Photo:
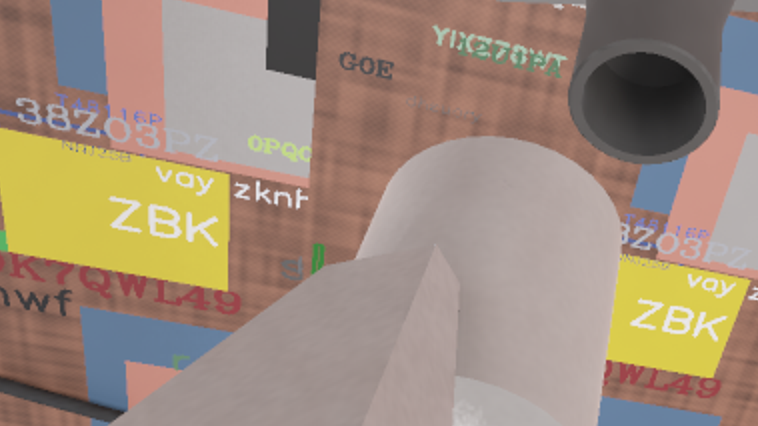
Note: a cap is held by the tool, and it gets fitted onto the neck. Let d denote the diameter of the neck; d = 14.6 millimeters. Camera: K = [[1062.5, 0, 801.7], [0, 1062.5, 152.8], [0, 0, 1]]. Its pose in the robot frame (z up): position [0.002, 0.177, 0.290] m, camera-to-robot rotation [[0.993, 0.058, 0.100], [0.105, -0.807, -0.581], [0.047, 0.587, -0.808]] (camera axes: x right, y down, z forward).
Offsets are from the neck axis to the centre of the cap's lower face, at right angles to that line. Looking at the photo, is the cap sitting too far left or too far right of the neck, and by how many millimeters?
Too far left, 10.0 mm

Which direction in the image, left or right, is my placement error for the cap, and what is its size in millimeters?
Left, 10.0 mm
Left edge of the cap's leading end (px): (381, 208)
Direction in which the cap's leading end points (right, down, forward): [-0.05, -0.59, 0.81]
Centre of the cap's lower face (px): (503, 230)

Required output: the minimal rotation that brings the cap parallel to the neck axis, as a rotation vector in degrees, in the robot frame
[0, 0, 0]

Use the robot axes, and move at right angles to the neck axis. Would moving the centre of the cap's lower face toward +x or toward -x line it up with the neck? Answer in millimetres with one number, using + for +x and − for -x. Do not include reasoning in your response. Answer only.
10.8
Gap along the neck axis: 15.4 mm

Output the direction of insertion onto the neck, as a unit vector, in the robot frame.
[0.00, 0.00, -1.00]

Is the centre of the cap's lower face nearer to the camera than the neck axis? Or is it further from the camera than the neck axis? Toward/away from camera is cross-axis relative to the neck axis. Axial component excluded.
Further

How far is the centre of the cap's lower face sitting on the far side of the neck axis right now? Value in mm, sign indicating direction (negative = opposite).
5.3

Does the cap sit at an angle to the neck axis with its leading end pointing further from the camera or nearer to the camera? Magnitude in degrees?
0 deg
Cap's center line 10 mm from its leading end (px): (480, 313)
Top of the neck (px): (644, 105)
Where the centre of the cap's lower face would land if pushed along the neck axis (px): (531, 128)
